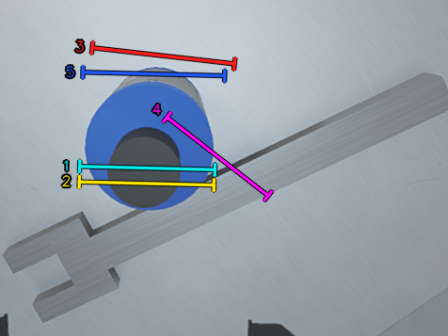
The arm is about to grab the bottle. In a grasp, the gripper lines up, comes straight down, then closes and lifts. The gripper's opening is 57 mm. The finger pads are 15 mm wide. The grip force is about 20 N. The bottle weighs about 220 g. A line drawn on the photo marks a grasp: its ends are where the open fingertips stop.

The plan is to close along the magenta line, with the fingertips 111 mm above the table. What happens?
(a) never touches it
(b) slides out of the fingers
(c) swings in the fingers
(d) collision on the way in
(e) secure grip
d
